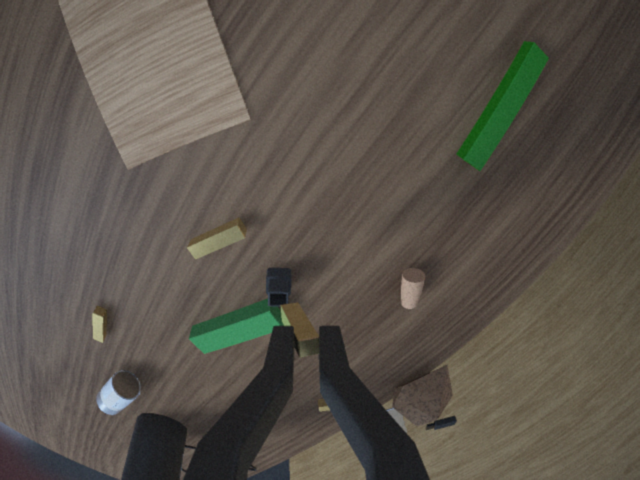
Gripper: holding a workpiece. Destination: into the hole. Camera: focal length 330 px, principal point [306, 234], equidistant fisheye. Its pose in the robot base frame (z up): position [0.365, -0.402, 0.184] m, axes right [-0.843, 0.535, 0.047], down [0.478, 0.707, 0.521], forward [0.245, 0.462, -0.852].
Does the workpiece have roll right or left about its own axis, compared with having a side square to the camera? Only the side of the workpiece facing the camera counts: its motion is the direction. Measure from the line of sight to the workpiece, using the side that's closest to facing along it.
Right
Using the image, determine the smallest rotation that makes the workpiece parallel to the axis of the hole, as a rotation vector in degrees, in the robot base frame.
[-7, 21, 0]
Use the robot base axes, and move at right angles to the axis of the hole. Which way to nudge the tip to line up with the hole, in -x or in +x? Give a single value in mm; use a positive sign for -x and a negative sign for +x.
-13.1
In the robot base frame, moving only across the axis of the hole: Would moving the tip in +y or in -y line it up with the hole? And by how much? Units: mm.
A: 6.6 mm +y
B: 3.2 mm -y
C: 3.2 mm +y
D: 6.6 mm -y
A
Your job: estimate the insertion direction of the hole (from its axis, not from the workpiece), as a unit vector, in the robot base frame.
[0.00, 0.00, -1.00]
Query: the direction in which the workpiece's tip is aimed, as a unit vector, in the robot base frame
[0.35, 0.12, -0.93]
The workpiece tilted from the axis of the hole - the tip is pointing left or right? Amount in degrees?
Left, 13°
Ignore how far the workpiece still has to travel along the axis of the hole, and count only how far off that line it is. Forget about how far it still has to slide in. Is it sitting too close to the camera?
Yes
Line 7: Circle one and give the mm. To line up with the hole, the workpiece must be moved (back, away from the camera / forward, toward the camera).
Back, away from the camera, 13.0 mm
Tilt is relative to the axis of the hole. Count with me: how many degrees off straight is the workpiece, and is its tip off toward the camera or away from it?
18 degrees, away from the camera.
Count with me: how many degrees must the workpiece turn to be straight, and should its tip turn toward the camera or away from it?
18 degrees, toward the camera.
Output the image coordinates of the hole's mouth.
[278, 299]
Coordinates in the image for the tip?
[289, 311]
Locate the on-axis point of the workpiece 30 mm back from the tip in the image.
[304, 338]
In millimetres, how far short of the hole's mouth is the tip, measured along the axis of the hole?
23.5 mm
